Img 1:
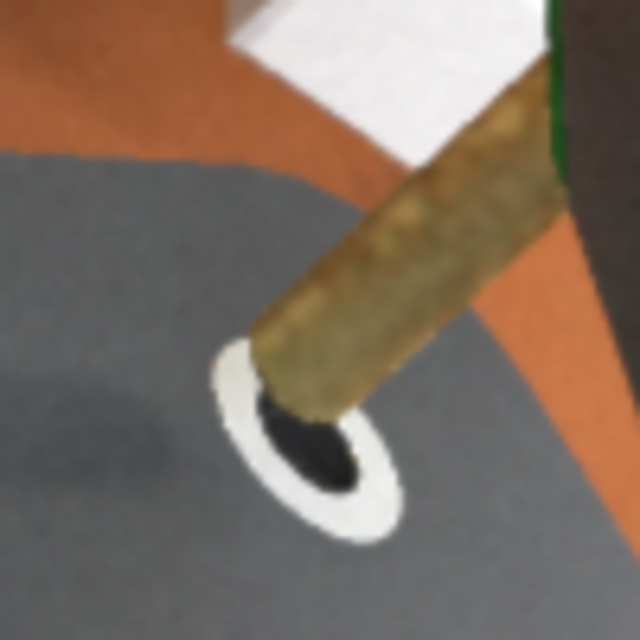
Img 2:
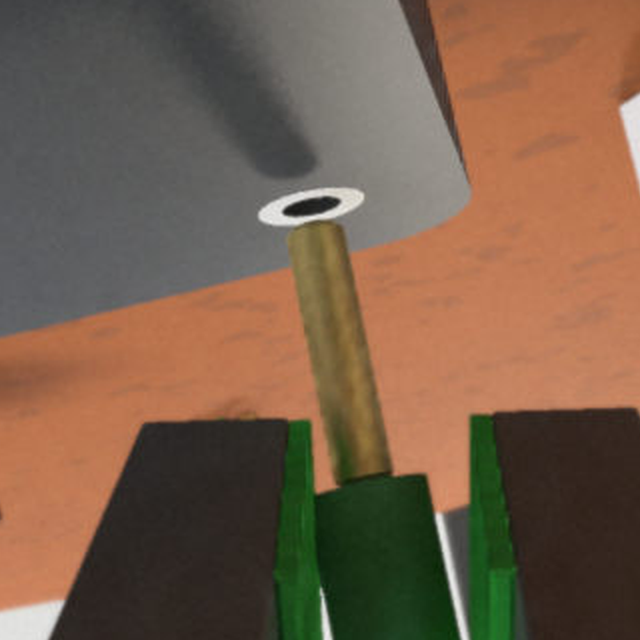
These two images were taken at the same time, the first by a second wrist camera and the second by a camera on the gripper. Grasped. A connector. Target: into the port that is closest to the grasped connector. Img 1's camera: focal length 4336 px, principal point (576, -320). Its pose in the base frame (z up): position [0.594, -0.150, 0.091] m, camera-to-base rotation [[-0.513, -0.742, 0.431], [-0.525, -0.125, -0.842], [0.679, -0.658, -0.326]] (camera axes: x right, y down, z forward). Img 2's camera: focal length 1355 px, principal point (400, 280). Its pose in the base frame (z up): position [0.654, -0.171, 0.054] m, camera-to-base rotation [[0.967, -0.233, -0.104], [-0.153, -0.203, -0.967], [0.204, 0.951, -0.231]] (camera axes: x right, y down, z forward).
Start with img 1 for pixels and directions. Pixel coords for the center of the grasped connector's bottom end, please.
(285, 380)
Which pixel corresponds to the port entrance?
(307, 439)
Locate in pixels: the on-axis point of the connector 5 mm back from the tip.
(395, 279)
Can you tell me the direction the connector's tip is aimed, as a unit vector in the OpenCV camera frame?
[-0.68, 0.66, 0.32]
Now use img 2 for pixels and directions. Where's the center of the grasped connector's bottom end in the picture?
(313, 225)
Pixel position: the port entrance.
(311, 206)
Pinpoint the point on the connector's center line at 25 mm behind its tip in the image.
(387, 595)
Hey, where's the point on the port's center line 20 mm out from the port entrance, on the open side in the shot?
(367, 484)
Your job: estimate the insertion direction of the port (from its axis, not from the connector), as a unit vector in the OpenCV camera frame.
[-0.20, -0.95, 0.23]
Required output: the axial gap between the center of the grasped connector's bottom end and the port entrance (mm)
2 mm
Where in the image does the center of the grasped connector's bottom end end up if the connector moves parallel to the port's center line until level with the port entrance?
(306, 191)
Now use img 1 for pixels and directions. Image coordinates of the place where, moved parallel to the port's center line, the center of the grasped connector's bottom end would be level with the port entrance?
(231, 430)
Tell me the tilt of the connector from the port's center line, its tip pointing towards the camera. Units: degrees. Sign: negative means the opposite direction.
0
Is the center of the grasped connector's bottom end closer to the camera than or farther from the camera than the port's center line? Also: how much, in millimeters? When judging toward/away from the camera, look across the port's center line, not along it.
Closer, 3 mm
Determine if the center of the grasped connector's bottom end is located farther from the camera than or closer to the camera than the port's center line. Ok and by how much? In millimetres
Closer, 3 mm
